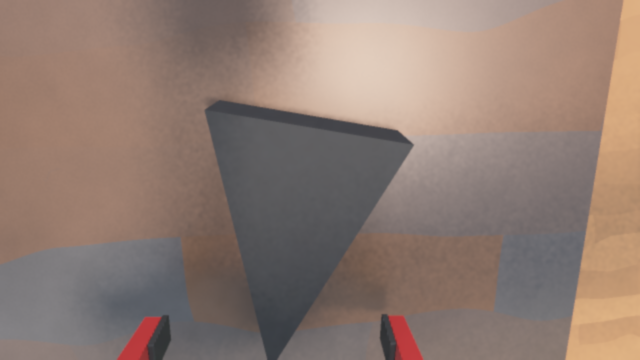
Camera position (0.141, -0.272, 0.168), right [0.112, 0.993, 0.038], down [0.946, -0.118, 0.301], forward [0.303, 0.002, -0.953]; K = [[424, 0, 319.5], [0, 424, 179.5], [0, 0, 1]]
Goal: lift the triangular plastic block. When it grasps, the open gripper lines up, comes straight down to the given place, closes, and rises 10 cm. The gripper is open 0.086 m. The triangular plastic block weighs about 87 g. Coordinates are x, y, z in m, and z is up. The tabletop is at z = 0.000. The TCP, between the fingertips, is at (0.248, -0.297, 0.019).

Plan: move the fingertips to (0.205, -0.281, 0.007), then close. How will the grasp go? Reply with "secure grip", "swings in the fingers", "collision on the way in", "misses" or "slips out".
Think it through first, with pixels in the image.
Open fingertips: (194, 213) and (406, 214)
Their height above the table: 0.007 m
Way in: clear.
The fingers overlap it by 0.019 m from their tips.
Width at the pads: 0.047 m
Once gripped, the pads press on it about 20° from head-on.
Weight: about 87 g
Center of mass: (296, 205), 0.006 m horizontally from the middle of where it's gripped
The pads can hold that.
Answer: secure grip

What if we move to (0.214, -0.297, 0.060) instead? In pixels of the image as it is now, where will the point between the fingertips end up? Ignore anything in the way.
(251, 316)

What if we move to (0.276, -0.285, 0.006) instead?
(312, 355)
